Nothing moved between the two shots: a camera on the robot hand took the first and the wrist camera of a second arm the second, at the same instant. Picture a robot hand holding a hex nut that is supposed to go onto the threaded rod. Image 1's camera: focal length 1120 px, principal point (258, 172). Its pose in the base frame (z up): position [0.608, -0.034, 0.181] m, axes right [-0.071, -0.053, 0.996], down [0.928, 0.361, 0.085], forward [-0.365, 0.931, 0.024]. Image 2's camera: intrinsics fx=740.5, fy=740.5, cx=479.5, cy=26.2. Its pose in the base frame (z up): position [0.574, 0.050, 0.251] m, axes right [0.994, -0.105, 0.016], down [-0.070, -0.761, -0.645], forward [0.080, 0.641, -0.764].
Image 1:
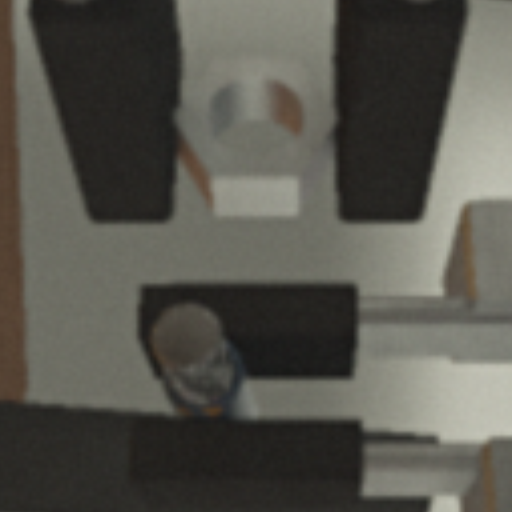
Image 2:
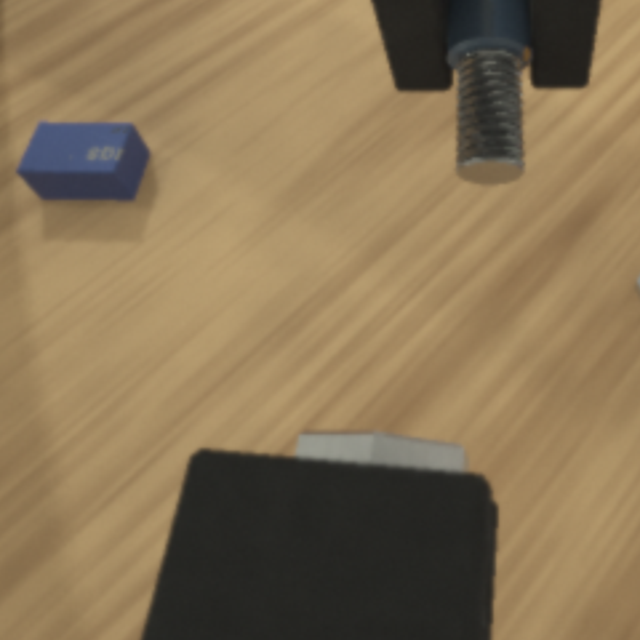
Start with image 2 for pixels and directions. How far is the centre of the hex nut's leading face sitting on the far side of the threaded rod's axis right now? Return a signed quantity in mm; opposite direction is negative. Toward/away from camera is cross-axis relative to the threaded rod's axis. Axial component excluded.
-9
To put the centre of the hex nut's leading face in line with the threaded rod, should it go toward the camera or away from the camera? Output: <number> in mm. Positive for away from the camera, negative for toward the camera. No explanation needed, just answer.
9
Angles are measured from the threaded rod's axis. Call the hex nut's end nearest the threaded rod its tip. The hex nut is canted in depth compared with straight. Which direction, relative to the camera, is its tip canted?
Away from the camera
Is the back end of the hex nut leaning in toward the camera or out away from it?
toward
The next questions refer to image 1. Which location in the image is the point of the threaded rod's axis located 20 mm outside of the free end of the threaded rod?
(155, 267)
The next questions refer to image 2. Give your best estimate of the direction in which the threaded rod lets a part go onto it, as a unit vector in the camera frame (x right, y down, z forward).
[0.00, -0.85, 0.53]
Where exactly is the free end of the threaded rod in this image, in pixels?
(490, 173)
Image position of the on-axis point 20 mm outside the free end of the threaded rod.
(491, 371)
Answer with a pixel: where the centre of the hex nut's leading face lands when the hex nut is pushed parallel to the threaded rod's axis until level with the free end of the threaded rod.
(406, 138)
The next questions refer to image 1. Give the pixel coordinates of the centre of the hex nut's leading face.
(257, 157)
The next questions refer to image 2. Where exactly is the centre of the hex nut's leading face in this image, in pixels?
(388, 443)
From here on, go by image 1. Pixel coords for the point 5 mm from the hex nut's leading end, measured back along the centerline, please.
(255, 127)
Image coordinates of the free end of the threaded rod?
(185, 336)
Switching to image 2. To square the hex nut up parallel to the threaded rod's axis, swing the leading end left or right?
left
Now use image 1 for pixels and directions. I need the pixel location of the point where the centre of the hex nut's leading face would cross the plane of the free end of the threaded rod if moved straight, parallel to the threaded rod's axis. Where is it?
(277, 267)
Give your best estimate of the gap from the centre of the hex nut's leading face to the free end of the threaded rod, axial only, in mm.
27
